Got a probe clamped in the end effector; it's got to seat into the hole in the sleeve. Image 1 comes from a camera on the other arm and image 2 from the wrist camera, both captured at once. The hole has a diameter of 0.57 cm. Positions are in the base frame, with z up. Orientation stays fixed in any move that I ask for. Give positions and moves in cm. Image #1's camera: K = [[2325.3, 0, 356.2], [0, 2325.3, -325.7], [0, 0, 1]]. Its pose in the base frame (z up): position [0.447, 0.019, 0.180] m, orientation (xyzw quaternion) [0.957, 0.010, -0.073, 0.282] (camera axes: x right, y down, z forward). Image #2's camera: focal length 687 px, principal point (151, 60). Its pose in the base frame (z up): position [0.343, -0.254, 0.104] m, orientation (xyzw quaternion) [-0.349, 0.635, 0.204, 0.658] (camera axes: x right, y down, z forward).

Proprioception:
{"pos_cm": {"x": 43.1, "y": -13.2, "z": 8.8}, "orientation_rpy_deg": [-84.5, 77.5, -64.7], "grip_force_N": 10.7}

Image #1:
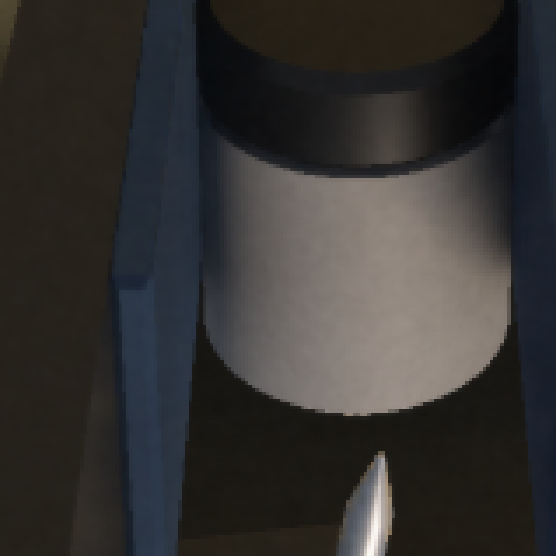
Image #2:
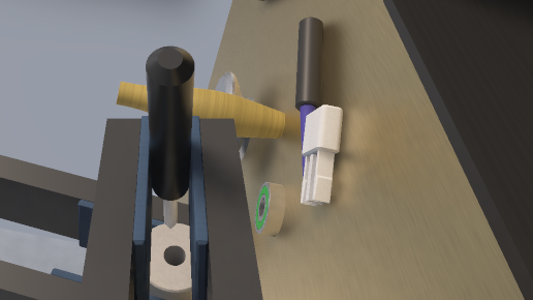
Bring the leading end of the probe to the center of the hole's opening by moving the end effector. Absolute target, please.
{"x": 42.9, "y": -12.2, "z": 8.5}
